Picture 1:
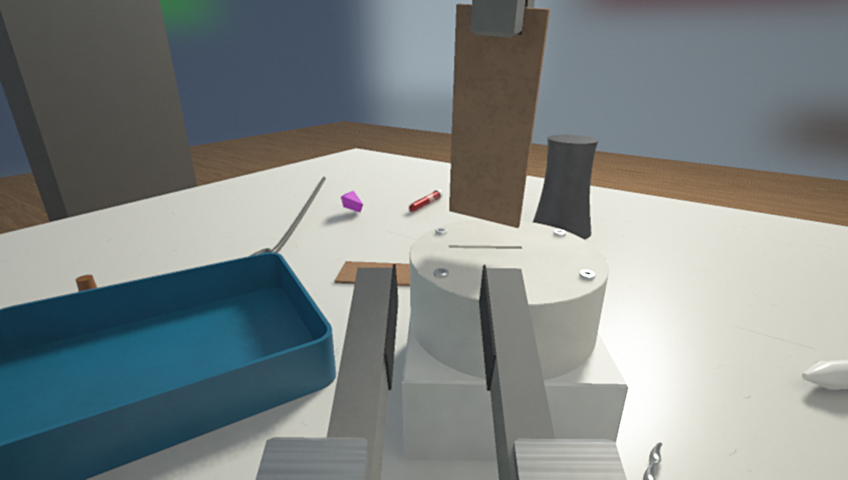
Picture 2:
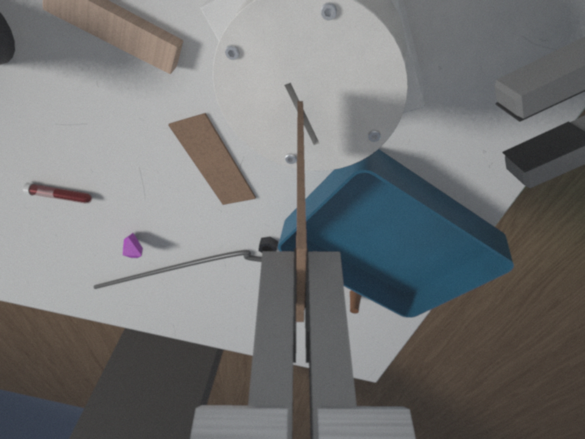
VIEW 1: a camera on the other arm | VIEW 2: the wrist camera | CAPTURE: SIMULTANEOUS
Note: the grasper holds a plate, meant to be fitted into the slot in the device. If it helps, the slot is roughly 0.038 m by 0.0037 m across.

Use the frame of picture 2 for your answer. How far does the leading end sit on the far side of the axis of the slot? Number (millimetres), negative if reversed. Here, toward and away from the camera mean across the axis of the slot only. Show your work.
Picture 2: leading end at (299, 135), slot at (302, 115)
Picture 1: leading end at (483, 218), slot at (485, 247)
Let g be the gap along the axis, d the offset away from picture 2's camera, and s the offset to the right in picture 2
s ≈ 1.2 mm
In picture 2 it looks 9.7 mm out along the axis: 0.54 g + 0.84 d = 9.7
In picture 1 it looks 14.2 mm out along the axis: 0.91 g + 0.21 d - 0.35 s = 14.2
Solving: g = 15.7 mm, d = 1.4 mm
Answer: 1.4
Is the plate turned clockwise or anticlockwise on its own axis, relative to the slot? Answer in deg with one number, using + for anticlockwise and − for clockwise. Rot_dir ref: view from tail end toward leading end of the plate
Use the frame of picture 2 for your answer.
-25
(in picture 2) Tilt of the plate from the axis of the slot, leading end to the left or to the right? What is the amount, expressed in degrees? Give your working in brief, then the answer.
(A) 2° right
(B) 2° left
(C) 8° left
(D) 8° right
Leading end at (299, 135)
50 mm back along its center line: (300, 199)
If it were straight, that would be at (280, 205)
The difference has a component of 16.9 px to the right
At about 2.45 px/mm, that's 16.9 / 2.45 = 6.9 mm
Its tail end leans asin(6.9 / 50) = 8° that way, so its leading end points to the left
Answer: C
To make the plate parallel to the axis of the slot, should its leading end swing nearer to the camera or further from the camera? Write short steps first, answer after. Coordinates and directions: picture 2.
If it were straight, the plate would be seen about 36° from end-on
It's seen about 30° from end-on
Its tail end leans 36 - 30 = 6° nearer to the camera, so its leading end points further from the camera
Answer: Nearer
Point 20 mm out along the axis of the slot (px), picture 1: (487, 210)
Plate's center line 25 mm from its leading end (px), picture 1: (487, 173)
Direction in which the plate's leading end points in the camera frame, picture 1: [-0.01, 0.84, 0.54]
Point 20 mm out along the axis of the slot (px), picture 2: (296, 137)
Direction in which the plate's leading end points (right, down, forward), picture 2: [0.01, -0.67, 0.74]
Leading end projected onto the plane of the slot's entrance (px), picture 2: (304, 118)
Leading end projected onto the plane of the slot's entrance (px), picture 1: (481, 247)
